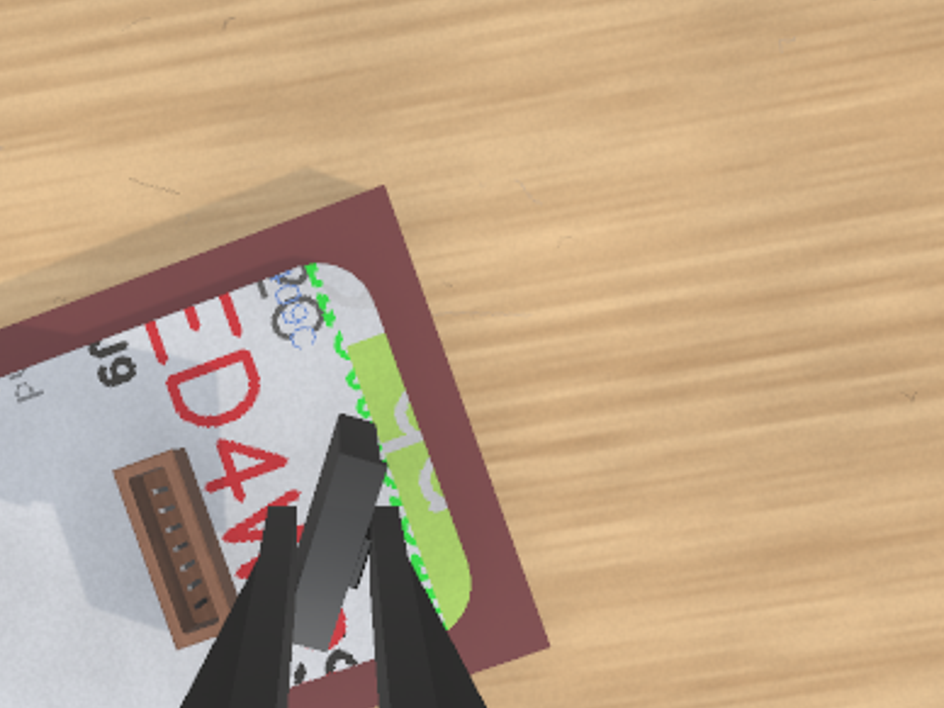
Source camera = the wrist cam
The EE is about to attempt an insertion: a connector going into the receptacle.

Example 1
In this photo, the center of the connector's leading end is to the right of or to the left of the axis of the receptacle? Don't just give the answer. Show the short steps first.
Leading end at [333, 496], receptacle at [173, 550]
Gap along the axis ≈ 3.2 mm
Pushed straight in, it lands at [334, 494]
Its miss has a component of 161.2 px right
Scale that way ≈ 6.86 px/mm
Offset = 161.2 / 6.86 = 23.5 mm
Final answer: Right
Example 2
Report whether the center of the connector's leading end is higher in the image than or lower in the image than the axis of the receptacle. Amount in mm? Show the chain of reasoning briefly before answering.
Leading end at [333, 496], receptacle at [173, 550]
Gap along the axis ≈ 3.2 mm
Pushed straight in, it lands at [334, 494]
Its miss has a component of 56.4 px toward the top of the picture
Scale that way ≈ 6.9 px/mm
Offset = 56.4 / 6.9 = 8.2 mm
Final answer: Higher, 8.2 mm
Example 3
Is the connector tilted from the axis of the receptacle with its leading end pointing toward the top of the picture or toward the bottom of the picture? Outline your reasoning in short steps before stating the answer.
Leading end at [333, 496]
20 mm back along its center line: [333, 547]
If it were straight, that would be at [322, 505]
The difference has a component of 42.4 px toward the bottom of the picture
At about 8.04 px/mm, that's 42.4 / 8.04 = 5.3 mm
Its rear end leans asin(5.3 / 20) = 15° that way, so its leading end points toward the top of the picture
Final answer: Up
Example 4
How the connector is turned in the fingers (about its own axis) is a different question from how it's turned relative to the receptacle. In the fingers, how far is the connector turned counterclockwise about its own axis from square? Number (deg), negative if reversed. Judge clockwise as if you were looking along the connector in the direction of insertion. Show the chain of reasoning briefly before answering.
Across its leading end, its midline runs from [314, 490] to [351, 501]
Square in the fingers, that would run from [313, 496] to [352, 496]
So it's rolled about 17° clockwise
Final answer: -17
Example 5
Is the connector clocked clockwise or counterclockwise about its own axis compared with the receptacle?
Clockwise
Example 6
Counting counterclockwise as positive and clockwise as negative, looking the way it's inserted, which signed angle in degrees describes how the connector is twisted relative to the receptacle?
-37°
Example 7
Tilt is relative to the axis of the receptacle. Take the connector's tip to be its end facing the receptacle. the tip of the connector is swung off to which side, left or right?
left
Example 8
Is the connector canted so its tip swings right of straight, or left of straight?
Left
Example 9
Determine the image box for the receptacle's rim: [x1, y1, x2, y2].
[127, 465, 220, 635]
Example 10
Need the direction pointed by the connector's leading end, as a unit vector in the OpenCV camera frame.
[0.00, -0.28, 0.96]
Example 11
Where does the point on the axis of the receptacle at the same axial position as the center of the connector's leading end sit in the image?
[169, 552]
